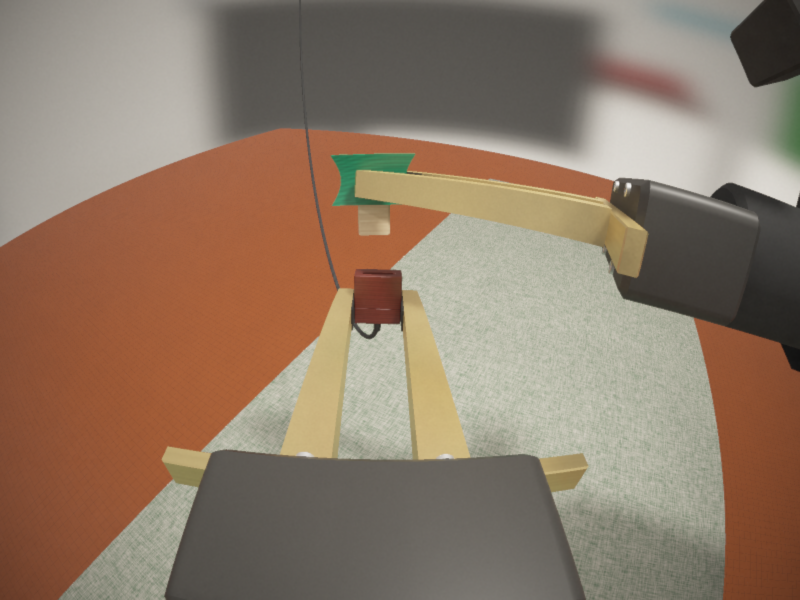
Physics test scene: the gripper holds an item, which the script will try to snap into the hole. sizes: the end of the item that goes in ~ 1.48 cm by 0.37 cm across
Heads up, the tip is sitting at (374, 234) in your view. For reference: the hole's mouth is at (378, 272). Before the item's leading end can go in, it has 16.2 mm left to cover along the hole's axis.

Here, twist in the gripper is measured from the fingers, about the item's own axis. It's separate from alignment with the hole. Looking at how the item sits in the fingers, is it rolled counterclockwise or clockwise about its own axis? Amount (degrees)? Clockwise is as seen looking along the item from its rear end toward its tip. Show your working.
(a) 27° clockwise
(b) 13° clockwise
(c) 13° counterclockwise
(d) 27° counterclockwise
Across its tip, its midline runs from (359, 234) to (389, 234)
Square in the fingers, that would run from (361, 233) to (387, 235)
So it's rolled about 27° counterclockwise
Final answer: d
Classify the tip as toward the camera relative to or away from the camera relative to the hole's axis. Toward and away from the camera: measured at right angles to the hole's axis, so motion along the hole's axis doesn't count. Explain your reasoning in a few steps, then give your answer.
Tip at (374, 234), hole at (378, 272)
Gap along the axis ≈ 16.2 mm
Pushed straight in, it lands at (373, 267)
Its miss has a component of 5.4 px away from the camera
Scale that way ≈ 0.66 px/mm
Offset = 5.4 / 0.66 = 8.2 mm
Final answer: away
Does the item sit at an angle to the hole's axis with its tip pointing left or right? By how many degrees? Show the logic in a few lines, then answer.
Tip at (374, 234)
30 mm back along its center line: (373, 170)
If it were straight, that would be at (376, 170)
The difference has a component of 2.9 px left
At about 2.21 px/mm, that's 2.9 / 2.21 = 1.3 mm
Its rear end leans asin(1.3 / 30) = 2° that way, so its tip points right
Final answer: 2° right
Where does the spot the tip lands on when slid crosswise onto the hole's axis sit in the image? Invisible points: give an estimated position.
(379, 238)
